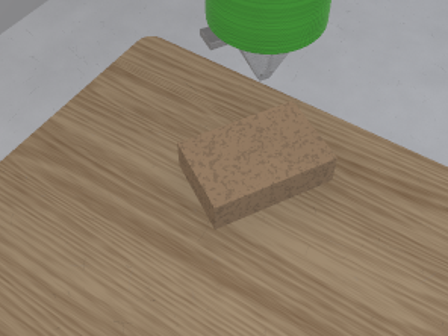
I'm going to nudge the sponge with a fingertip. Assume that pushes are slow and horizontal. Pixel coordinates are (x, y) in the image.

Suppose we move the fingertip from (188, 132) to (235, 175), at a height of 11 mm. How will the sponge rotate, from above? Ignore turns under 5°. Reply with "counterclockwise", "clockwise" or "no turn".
counterclockwise
